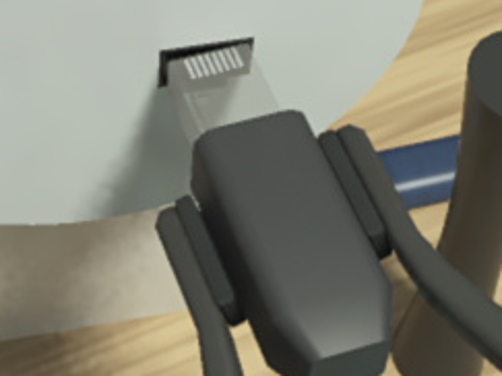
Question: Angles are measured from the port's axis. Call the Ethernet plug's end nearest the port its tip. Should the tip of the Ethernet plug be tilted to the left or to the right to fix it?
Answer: The tip should be tilted to the right.
